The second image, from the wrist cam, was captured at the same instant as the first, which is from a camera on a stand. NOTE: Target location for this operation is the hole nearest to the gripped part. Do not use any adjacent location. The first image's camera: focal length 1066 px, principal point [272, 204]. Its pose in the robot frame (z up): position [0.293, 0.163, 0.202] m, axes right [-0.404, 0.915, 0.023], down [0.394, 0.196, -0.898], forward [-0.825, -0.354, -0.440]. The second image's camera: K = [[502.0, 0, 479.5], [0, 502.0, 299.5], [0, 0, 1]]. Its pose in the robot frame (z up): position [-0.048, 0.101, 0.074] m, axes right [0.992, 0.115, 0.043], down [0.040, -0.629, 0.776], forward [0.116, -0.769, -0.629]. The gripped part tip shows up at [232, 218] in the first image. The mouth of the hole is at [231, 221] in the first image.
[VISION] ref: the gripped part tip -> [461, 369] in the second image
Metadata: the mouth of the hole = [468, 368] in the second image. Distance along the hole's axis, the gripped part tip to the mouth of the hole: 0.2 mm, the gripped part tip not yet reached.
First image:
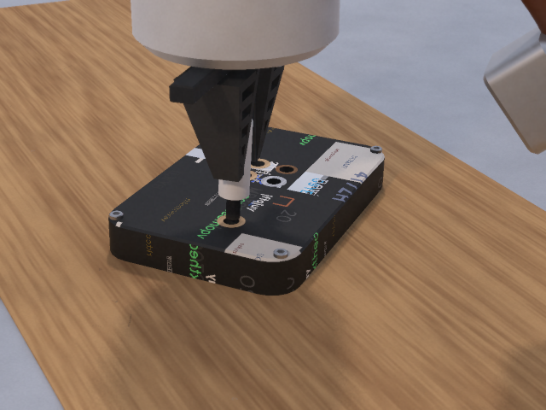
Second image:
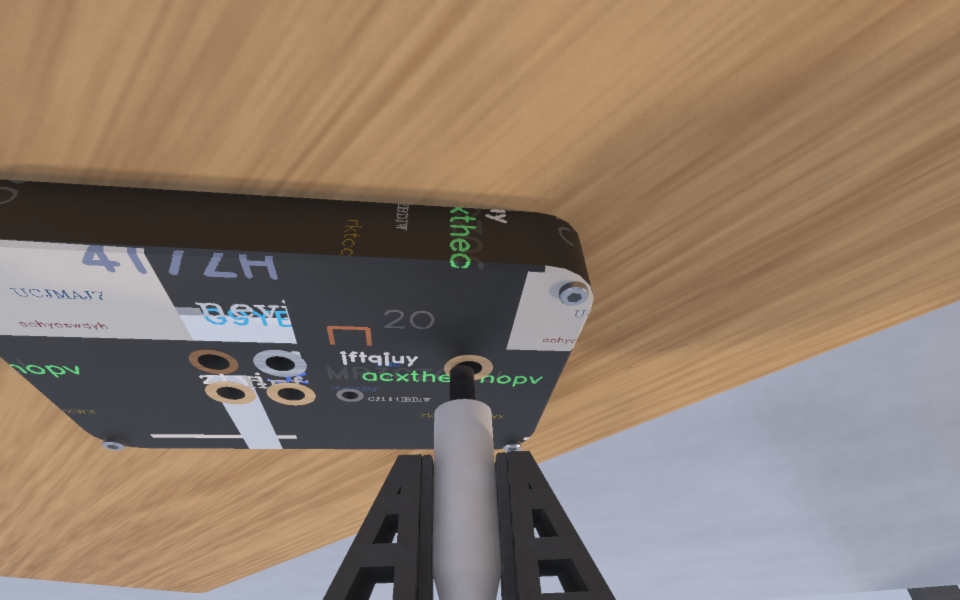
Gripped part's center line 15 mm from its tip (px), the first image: [234, 183]
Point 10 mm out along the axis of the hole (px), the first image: [231, 197]
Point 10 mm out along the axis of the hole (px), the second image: [469, 408]
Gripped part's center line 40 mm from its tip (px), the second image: [467, 566]
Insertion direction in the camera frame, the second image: [-0.04, -0.78, 0.63]
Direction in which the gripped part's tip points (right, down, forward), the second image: [-0.05, -0.75, 0.66]
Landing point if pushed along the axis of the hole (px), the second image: [461, 368]
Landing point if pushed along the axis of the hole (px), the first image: [232, 219]
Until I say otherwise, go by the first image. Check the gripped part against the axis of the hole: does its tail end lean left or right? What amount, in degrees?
Right, 2°
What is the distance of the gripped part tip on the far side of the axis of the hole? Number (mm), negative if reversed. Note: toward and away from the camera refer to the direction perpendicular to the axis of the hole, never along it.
1
